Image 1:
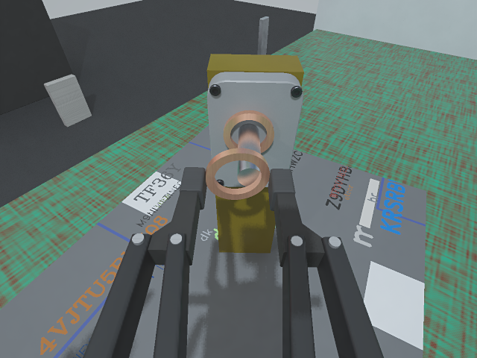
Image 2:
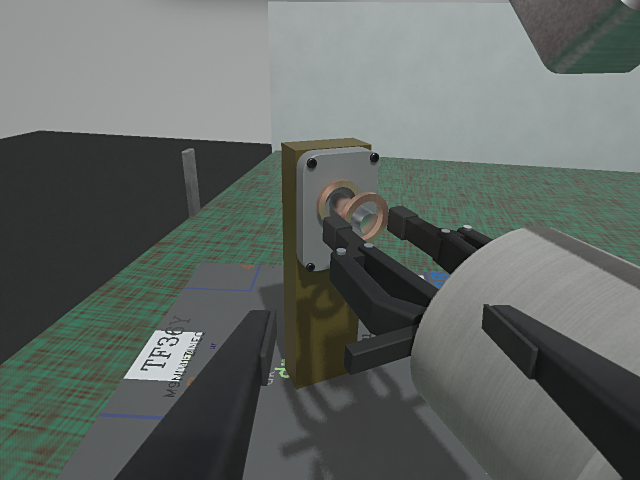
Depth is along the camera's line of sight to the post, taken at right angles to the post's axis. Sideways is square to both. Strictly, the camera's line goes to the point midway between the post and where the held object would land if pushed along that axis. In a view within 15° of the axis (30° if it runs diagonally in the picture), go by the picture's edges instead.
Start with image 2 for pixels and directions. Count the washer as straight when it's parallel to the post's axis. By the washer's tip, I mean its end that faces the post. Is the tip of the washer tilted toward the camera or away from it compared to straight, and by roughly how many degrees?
Toward the camera, 6°
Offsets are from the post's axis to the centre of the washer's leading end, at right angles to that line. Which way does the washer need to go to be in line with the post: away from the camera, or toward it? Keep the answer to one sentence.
It needs to go away from the camera.
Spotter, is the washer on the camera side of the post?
Yes
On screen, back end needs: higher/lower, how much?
Lower, 4°
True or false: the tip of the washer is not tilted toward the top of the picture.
True
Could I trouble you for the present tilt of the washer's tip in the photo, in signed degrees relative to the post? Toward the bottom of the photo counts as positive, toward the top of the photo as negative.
+4°
